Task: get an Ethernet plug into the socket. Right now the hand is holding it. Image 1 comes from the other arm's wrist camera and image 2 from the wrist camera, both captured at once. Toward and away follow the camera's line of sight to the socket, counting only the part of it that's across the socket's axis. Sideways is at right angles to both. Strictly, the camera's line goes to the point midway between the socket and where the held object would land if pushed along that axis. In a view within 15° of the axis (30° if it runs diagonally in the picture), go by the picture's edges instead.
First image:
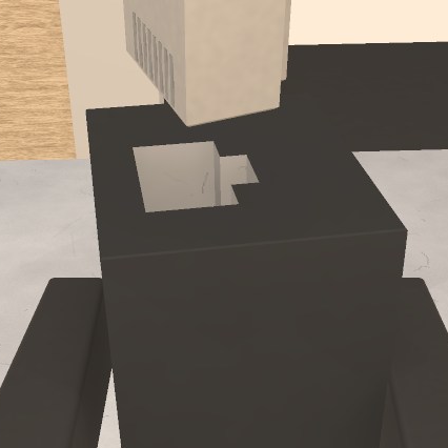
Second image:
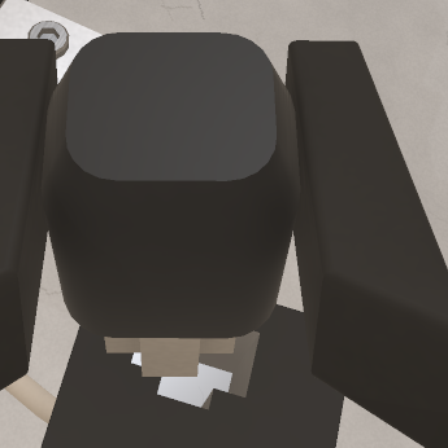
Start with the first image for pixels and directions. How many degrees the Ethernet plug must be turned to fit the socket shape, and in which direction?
14° clockwise

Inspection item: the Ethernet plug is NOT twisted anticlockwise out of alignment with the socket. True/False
False

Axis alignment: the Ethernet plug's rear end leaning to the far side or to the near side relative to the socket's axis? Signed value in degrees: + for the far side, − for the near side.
-8

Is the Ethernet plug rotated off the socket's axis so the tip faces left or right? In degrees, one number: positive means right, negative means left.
-1

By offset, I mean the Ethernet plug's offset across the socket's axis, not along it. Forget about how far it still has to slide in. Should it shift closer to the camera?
No

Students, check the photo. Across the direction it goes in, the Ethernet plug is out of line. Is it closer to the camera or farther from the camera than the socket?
Closer

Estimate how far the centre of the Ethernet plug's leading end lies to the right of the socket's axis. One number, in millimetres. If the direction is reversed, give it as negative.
+1.5

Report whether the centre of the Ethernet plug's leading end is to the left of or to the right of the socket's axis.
right
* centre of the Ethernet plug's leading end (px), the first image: x=199, y=80
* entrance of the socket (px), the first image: x=182, y=173
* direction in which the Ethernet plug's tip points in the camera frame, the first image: [-0.02, 0.74, 0.67]
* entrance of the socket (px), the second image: x=196, y=347
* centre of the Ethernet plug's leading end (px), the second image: x=170, y=319
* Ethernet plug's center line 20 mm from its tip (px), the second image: x=170, y=228
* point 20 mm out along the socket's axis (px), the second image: x=234, y=277
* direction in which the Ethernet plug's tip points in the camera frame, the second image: [-0.01, 0.56, 0.83]
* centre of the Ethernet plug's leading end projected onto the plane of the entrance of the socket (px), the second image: x=158, y=346
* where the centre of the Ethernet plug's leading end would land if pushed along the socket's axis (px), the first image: x=202, y=193
